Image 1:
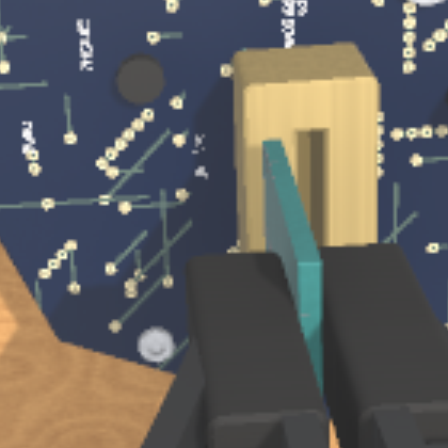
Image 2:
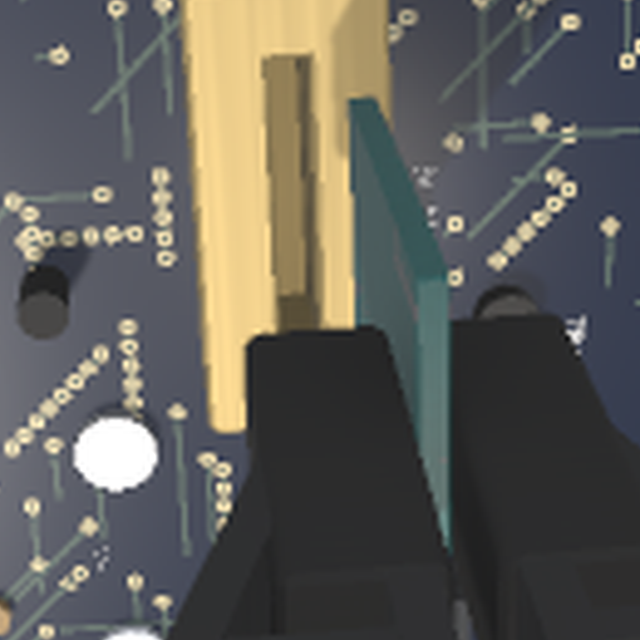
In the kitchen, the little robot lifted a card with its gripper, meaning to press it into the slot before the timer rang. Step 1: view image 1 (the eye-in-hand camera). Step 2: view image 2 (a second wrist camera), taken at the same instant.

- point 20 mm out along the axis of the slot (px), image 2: (322, 329)
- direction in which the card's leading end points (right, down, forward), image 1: [0.02, -0.40, 0.91]
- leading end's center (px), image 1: (273, 237)
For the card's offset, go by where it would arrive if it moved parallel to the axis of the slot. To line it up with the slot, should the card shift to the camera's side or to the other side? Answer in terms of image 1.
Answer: the other side
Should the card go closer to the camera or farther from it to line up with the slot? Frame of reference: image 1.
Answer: Farther
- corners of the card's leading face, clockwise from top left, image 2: (347, 97), (375, 95), (382, 386), (355, 389)
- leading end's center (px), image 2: (365, 246)
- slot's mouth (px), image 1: (312, 232)
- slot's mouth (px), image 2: (295, 216)
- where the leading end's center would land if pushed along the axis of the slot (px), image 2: (360, 228)
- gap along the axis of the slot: 3.6 mm
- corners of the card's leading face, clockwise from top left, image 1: (261, 139), (280, 138), (284, 328), (267, 329)
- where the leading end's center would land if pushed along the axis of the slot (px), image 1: (270, 224)
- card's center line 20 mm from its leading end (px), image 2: (405, 368)
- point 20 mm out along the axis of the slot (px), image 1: (340, 312)
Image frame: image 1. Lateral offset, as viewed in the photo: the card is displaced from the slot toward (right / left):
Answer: Left
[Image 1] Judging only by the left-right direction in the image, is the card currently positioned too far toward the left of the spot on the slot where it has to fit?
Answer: Yes
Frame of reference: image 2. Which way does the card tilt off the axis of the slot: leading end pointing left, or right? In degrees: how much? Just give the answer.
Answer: 0°
